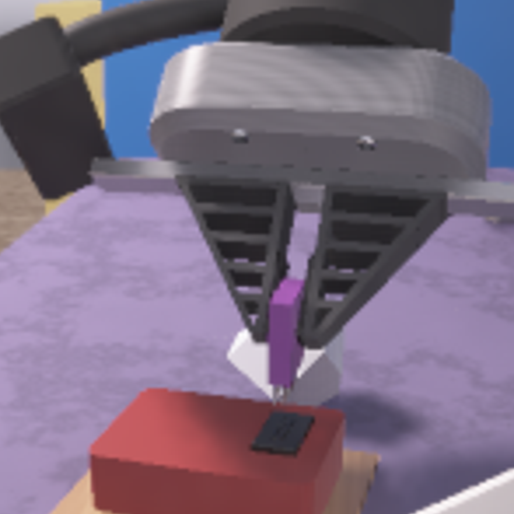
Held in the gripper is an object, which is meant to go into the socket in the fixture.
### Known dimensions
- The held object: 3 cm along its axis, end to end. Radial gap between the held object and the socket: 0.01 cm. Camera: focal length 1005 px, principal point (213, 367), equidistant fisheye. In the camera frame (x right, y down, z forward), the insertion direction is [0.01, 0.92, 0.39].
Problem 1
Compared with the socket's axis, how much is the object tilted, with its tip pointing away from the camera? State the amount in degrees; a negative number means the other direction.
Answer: 6
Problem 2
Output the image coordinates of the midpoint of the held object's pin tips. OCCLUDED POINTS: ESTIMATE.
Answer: (284, 391)
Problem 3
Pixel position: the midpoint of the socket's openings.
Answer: (283, 429)
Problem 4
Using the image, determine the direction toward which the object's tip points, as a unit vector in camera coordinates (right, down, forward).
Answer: [0.00, 0.88, 0.48]
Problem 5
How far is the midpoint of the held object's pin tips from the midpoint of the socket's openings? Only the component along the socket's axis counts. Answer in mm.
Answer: 11.2 mm
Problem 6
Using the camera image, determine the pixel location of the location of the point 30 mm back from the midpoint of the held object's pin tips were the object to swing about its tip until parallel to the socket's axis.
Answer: (286, 286)
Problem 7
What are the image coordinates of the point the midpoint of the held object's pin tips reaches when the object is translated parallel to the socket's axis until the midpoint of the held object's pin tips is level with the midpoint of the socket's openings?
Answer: (284, 429)
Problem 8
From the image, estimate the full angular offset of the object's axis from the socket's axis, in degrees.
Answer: 6 degrees
